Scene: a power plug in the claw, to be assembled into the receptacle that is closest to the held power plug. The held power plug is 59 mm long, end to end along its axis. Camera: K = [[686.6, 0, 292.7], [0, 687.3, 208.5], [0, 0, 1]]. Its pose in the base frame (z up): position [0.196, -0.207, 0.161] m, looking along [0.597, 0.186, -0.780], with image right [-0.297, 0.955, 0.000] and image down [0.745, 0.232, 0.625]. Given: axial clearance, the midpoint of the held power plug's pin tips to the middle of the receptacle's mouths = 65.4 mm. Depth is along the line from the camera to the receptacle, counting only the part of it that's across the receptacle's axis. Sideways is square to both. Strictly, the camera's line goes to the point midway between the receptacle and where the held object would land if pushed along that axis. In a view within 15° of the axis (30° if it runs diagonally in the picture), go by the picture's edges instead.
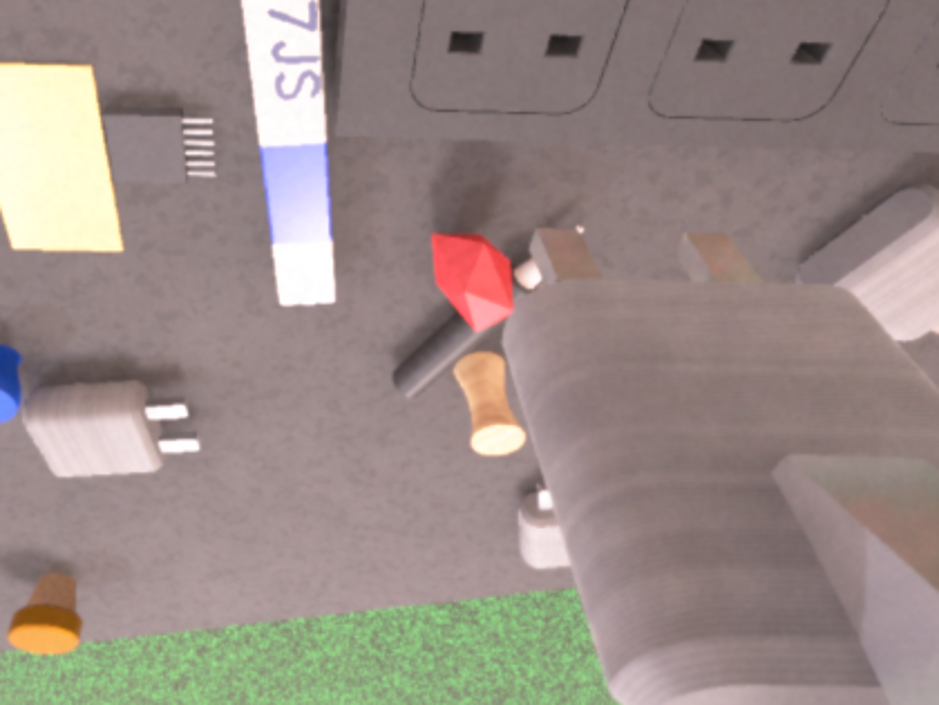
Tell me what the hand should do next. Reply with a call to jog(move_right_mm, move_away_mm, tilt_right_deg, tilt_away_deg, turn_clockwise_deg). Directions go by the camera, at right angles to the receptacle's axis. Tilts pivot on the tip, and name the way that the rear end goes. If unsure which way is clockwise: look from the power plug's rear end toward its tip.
jog(0.2, -0.2, 0, 0, 0)

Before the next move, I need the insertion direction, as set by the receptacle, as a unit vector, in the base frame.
[0.00, 0.00, -1.00]

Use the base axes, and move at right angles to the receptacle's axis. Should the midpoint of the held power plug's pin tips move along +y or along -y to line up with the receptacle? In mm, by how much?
0 mm

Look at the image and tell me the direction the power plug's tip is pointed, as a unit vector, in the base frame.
[0.00, 0.00, -1.00]

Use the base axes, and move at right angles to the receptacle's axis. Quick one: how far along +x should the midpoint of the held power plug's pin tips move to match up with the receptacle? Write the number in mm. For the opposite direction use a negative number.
0

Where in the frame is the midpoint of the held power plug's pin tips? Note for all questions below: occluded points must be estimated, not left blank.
[625, 239]

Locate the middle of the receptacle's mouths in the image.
[515, 44]

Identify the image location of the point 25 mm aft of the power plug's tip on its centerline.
[704, 375]

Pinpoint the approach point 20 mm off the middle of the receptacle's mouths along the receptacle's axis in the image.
[540, 88]

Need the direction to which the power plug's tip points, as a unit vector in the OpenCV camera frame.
[0.00, -0.63, 0.78]

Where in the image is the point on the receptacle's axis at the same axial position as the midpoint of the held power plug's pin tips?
[626, 237]

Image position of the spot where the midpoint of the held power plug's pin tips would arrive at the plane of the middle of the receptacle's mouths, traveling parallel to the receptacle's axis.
[515, 45]

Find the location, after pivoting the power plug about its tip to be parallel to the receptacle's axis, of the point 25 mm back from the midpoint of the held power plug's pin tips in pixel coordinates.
[704, 375]
